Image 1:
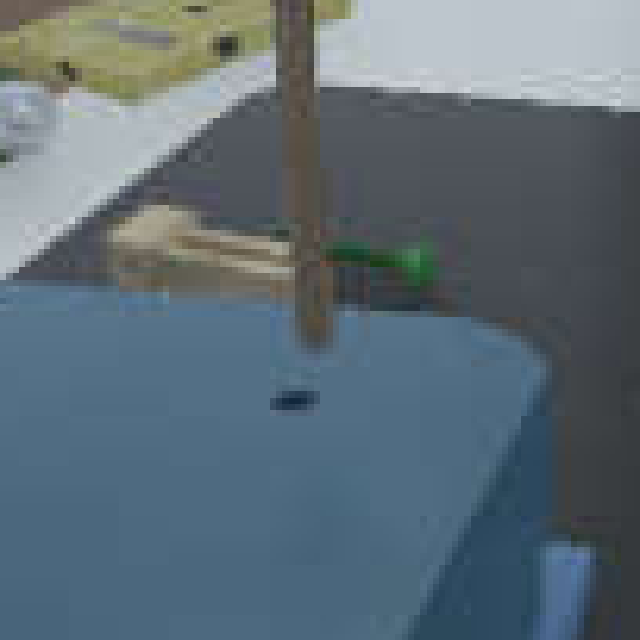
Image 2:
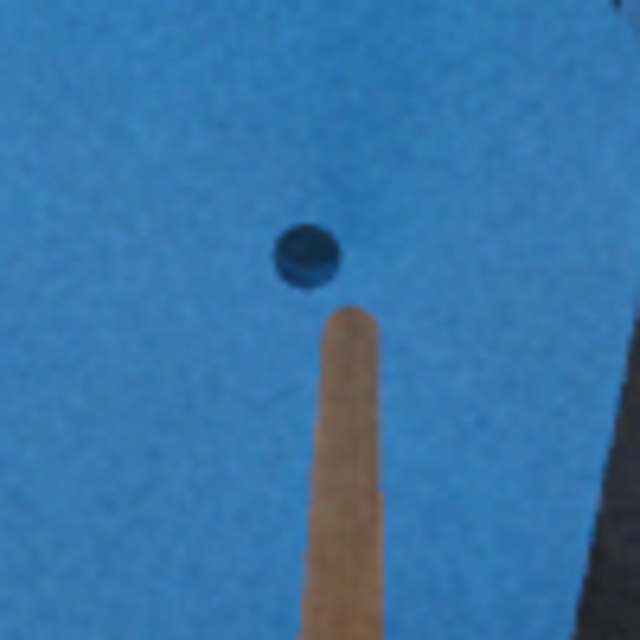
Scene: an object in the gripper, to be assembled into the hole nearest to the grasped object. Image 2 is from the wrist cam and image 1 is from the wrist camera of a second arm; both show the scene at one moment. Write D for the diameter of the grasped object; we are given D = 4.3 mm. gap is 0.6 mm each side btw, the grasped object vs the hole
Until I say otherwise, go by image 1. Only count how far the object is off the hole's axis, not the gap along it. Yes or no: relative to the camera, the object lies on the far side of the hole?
No
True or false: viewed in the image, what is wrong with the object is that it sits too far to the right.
True
